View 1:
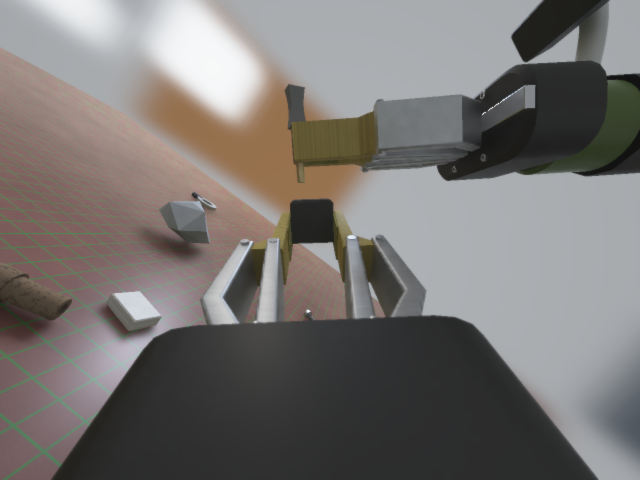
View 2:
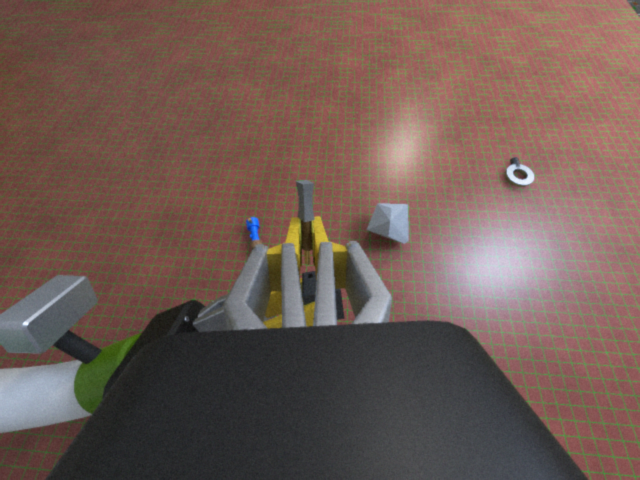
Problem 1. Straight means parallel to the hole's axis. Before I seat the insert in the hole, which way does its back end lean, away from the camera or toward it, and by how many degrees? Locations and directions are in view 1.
Away from the camera, by 8 degrees.
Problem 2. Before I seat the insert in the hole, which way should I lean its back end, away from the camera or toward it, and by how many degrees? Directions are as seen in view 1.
Toward the camera, by 8 degrees.
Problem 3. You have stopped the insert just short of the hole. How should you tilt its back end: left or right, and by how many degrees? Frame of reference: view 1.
Right, 2°
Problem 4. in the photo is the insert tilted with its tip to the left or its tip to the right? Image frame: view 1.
right
